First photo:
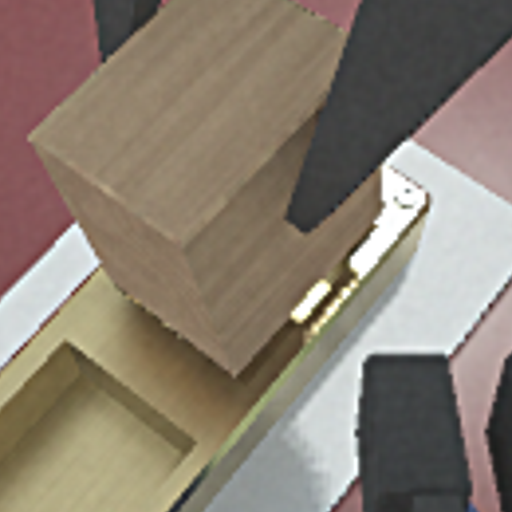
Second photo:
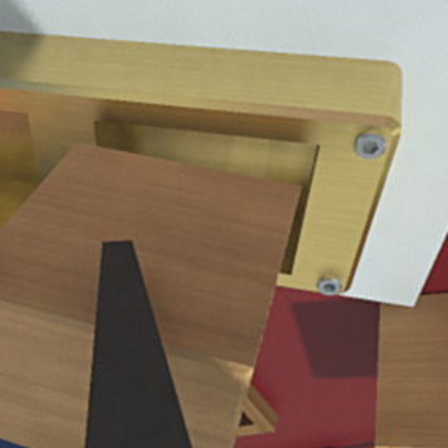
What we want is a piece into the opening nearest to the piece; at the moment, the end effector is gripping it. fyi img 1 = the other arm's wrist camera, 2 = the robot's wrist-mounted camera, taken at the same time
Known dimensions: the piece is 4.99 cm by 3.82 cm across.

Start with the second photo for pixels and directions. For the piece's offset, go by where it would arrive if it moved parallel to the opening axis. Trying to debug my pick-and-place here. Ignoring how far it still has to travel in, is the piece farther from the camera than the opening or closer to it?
Farther

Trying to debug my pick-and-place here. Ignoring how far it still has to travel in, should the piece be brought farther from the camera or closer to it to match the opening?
Closer

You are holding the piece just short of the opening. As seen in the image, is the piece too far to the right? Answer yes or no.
No

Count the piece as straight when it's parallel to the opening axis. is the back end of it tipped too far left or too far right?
left

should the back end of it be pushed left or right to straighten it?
right

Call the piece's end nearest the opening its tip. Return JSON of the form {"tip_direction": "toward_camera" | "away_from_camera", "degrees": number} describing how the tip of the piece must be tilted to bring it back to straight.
{"tip_direction": "toward_camera", "degrees": 7}

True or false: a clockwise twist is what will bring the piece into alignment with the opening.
False

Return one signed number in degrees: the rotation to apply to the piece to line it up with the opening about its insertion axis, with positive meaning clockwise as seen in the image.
-3

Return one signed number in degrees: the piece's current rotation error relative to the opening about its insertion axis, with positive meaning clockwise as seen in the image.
3
